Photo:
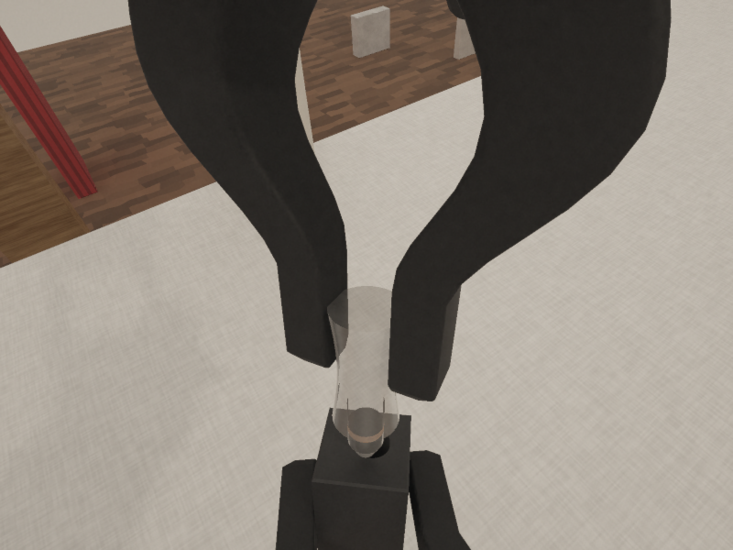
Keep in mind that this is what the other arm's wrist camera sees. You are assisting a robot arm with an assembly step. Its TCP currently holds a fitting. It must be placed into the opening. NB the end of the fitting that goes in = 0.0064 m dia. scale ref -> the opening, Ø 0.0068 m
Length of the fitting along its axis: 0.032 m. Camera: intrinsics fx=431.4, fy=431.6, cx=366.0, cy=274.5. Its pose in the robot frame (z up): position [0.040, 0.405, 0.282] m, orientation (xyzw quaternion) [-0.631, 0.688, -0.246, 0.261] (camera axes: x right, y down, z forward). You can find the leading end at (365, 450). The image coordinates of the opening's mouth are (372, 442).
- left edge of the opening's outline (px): (354, 442)
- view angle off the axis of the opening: 38°
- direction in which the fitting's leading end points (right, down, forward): [-0.01, 0.86, 0.51]
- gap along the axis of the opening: 2.3 mm
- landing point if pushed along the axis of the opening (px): (365, 458)
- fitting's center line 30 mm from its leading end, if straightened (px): (366, 318)
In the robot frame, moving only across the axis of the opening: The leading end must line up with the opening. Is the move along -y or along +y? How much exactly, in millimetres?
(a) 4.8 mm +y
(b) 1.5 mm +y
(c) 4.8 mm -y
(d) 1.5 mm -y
d
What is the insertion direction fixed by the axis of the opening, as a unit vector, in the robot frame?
[-0.29, 0.07, -0.95]
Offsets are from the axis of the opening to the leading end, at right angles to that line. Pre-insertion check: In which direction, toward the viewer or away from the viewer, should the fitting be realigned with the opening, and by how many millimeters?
Away from the viewer, 3.5 mm
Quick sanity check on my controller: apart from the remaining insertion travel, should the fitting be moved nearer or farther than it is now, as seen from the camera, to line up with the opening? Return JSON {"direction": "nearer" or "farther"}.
{"direction": "farther"}
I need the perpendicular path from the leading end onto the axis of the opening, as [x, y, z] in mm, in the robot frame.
[3.2, -1.5, -1.1]
